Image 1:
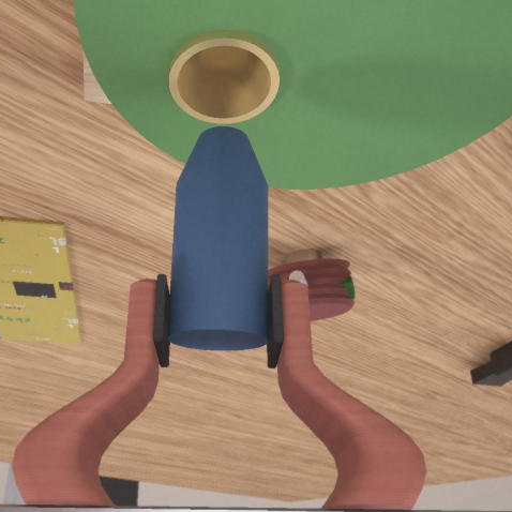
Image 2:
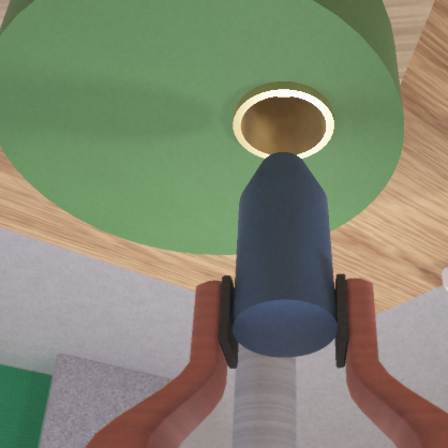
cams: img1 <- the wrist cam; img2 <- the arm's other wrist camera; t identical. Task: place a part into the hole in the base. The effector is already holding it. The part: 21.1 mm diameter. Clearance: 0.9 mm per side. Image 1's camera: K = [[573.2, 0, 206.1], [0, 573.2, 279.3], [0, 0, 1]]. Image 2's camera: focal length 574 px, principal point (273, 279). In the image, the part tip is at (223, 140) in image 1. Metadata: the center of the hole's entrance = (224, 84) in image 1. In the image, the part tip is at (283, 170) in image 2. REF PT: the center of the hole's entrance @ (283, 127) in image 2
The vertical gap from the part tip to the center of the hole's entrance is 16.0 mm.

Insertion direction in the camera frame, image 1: [0.01, -0.88, 0.47]
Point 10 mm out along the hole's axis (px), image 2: (283, 157)
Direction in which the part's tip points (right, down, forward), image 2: [0.00, -0.79, 0.62]
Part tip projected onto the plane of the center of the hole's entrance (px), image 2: (283, 122)
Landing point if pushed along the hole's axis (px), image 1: (223, 90)
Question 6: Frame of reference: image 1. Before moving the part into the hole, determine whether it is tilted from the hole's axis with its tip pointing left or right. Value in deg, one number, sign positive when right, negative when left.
1
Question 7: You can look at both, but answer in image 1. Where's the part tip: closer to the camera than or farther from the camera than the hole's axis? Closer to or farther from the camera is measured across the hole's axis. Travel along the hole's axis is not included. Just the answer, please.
Farther
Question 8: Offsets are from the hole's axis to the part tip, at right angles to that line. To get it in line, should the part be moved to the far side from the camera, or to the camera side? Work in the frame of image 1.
To the camera side, 2.0 mm.
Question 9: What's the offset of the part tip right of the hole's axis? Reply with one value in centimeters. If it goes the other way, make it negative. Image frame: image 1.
-0.01
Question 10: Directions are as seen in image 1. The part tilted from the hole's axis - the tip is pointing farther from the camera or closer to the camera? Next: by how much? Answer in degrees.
Closer, 10 degrees
